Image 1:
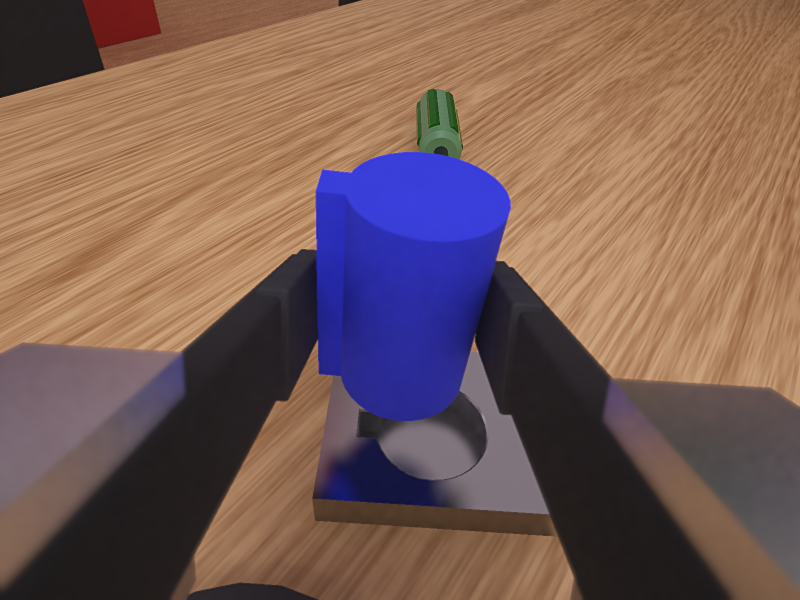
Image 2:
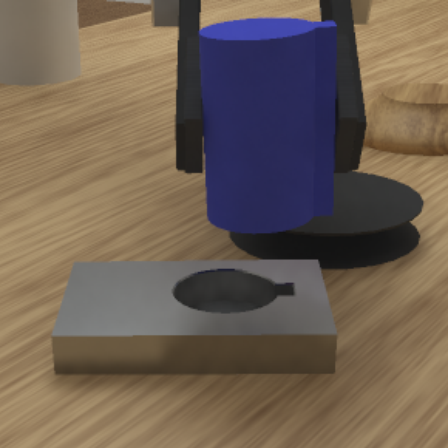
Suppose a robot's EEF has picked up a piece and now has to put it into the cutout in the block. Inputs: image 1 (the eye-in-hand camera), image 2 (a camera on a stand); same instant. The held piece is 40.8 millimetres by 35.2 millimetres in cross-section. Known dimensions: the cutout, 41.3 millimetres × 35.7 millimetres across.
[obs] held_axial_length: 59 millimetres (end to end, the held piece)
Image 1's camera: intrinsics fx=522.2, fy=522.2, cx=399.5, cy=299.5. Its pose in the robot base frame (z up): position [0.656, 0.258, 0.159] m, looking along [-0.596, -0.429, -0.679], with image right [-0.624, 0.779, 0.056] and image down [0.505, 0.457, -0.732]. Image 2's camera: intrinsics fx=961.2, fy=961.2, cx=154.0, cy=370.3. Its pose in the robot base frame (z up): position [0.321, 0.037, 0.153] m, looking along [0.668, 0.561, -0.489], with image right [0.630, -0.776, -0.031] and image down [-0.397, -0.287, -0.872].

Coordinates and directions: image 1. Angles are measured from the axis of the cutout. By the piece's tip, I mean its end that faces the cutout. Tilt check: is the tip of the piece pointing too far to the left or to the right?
left
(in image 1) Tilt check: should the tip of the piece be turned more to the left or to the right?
right
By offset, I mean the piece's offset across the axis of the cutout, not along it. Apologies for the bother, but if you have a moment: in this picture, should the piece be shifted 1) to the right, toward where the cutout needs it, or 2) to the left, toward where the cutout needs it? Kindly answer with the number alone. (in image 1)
1
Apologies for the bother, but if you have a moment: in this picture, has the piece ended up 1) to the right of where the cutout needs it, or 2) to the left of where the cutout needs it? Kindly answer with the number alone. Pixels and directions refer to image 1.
2
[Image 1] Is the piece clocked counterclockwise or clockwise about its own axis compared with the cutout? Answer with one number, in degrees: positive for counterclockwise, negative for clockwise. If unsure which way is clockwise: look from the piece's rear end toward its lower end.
0.0
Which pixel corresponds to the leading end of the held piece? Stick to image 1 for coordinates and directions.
(401, 369)
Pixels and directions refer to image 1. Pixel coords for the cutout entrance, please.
(431, 427)
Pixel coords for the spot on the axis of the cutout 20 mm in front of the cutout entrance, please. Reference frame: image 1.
(438, 389)
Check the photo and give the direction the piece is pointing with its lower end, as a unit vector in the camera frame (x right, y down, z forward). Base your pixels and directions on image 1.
[-0.10, 0.73, 0.68]
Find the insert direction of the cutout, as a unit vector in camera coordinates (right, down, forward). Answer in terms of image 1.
[-0.06, 0.73, 0.68]
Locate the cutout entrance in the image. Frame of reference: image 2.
(225, 290)
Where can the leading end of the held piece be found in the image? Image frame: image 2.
(260, 213)
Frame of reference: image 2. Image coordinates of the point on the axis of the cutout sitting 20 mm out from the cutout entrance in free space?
(225, 235)
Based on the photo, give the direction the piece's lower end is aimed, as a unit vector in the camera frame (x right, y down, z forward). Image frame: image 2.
[0.07, 0.87, 0.49]
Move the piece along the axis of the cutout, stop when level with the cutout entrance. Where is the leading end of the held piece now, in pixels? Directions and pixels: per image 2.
(258, 290)
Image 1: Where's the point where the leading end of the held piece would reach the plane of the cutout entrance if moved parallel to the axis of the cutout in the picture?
(396, 424)
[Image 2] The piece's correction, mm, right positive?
-11 mm
